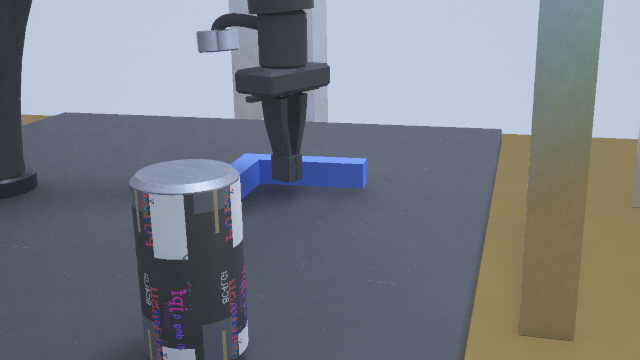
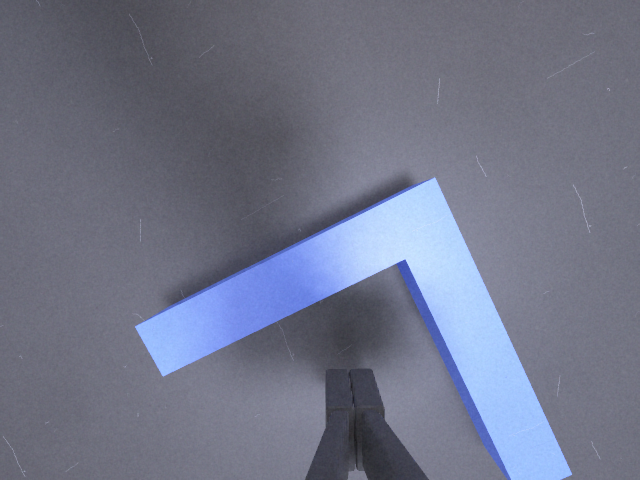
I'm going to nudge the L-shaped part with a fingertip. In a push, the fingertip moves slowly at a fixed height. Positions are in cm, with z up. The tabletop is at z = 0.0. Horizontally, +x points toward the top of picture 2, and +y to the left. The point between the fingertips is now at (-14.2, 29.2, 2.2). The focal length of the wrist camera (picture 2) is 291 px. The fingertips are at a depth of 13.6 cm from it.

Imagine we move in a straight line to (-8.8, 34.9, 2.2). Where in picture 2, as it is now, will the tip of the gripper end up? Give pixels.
(225, 281)

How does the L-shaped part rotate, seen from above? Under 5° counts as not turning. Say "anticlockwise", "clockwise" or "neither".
clockwise
